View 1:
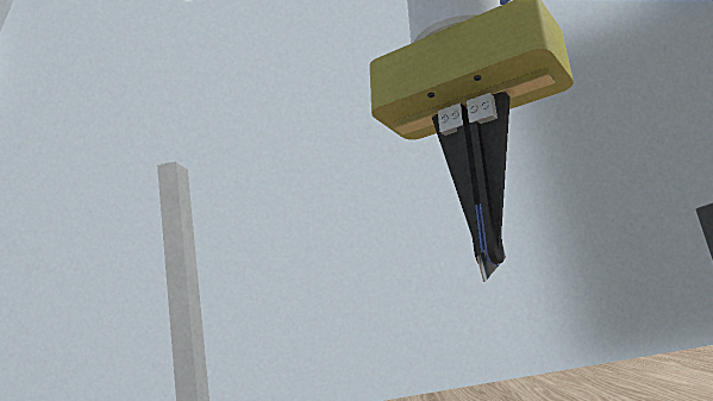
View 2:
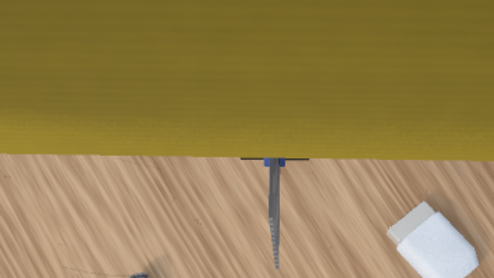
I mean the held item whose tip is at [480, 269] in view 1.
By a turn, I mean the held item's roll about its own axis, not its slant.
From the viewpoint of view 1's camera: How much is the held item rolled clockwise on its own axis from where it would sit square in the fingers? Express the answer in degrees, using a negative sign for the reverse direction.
5.2
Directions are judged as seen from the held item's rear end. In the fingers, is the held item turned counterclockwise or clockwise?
Counterclockwise
